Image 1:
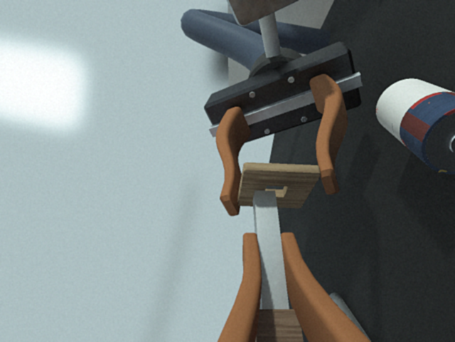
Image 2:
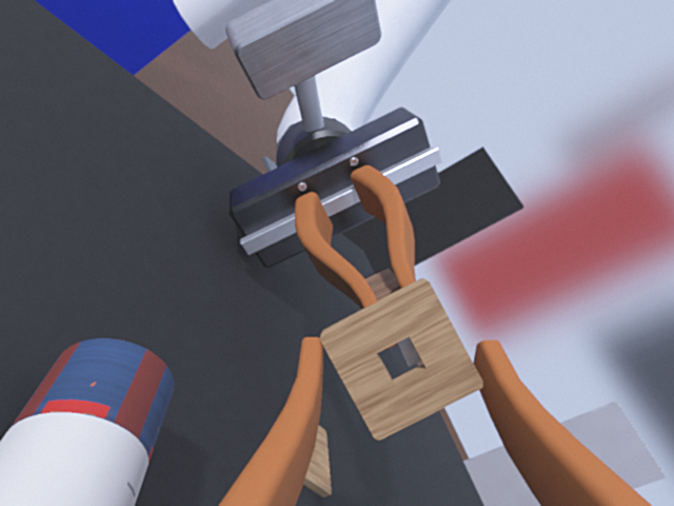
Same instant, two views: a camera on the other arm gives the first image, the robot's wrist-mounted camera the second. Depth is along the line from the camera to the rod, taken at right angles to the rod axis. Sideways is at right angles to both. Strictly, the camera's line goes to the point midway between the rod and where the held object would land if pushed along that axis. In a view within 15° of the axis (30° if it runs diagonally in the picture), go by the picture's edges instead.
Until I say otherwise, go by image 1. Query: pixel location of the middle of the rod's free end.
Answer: (263, 196)
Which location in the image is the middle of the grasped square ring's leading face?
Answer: (275, 191)
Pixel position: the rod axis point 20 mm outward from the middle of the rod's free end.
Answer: (260, 164)
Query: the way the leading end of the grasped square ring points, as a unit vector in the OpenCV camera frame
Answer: [-0.02, 0.83, -0.56]
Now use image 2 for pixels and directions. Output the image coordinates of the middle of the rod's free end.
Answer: (416, 345)
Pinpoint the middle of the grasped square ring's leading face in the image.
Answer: (399, 356)
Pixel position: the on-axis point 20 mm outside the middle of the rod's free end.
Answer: (430, 367)
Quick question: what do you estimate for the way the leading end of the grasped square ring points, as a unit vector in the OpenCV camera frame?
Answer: [0.04, -0.06, 1.00]
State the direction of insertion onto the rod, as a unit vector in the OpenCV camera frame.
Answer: [0.01, -0.08, 1.00]
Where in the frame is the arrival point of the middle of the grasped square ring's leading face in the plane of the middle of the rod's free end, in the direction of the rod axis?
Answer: (398, 353)
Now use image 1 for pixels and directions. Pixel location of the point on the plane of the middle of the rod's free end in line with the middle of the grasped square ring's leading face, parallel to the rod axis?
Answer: (276, 196)
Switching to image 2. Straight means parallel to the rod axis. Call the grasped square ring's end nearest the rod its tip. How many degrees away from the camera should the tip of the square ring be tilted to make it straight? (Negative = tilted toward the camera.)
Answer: -2°
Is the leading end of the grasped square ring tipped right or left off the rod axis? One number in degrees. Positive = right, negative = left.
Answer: 1
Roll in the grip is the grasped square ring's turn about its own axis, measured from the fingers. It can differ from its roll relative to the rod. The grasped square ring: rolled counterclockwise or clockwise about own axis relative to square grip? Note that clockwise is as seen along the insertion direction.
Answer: Counterclockwise
